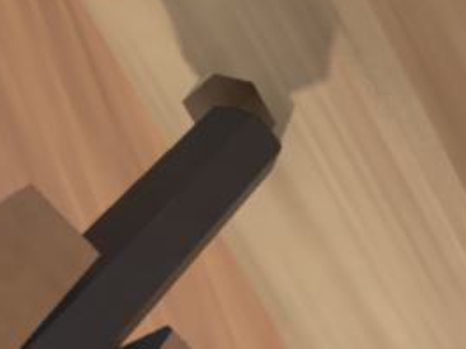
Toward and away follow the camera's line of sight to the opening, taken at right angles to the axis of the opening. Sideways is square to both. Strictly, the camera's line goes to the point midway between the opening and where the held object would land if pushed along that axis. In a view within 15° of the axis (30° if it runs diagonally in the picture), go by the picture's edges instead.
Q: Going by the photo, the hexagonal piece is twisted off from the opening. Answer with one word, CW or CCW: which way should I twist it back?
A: CW

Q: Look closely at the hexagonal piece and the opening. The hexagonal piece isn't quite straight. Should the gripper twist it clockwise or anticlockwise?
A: clockwise

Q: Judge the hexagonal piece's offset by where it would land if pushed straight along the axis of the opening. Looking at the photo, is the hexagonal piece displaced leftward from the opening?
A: No

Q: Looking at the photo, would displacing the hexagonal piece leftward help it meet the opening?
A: Yes

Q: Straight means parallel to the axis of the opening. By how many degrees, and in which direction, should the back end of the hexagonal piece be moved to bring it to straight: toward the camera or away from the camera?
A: 10°, toward the camera

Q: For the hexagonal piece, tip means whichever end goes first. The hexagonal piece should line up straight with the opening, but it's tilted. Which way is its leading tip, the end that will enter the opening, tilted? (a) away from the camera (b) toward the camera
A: b

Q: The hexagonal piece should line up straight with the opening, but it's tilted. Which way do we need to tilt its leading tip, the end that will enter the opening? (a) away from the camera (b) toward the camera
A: a
